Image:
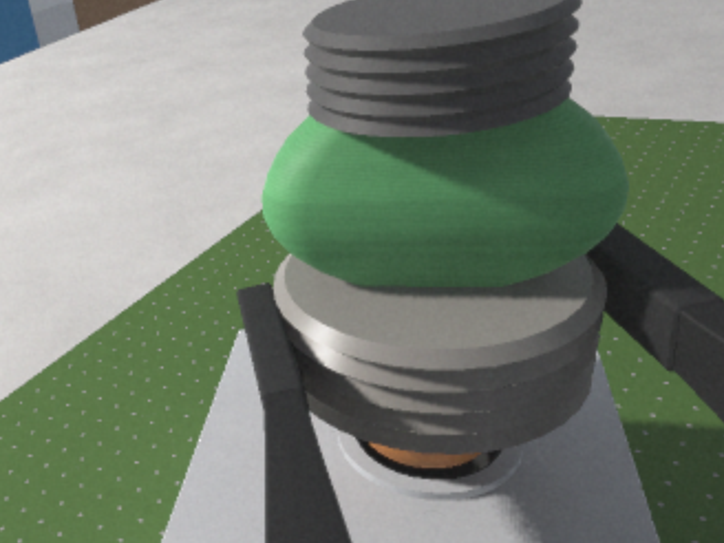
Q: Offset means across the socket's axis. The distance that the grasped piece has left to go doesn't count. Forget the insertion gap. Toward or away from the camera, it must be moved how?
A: Away from the camera
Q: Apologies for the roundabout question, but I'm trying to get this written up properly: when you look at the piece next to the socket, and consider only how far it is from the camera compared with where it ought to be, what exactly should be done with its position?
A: Move it farther from the camera
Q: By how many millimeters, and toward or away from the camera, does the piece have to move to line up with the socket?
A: 4 mm away from the camera.
